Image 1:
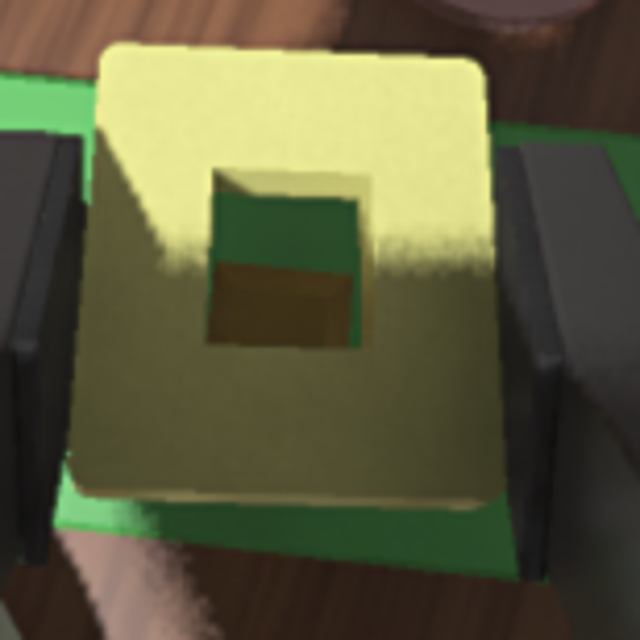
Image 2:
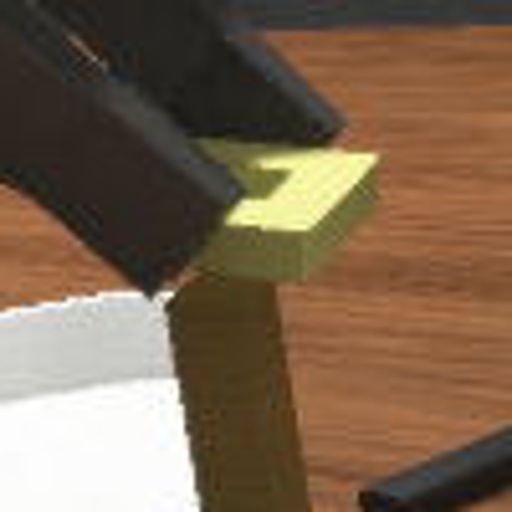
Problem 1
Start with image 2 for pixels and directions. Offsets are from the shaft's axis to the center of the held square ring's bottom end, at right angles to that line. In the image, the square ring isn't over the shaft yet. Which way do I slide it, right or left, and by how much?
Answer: Left, 3.7 mm
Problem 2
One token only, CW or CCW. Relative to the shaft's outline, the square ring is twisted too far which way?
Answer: CCW
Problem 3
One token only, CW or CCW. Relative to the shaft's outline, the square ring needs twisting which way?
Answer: CW
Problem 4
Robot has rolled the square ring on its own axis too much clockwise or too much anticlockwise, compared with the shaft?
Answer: anticlockwise
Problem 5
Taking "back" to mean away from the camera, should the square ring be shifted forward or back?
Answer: back
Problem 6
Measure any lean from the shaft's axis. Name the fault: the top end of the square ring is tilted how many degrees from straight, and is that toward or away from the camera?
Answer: 8.0 degrees toward the camera
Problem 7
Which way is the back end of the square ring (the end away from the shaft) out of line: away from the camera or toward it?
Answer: Toward it
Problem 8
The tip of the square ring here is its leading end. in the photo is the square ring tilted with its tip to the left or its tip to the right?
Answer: left
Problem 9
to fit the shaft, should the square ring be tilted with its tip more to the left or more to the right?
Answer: right
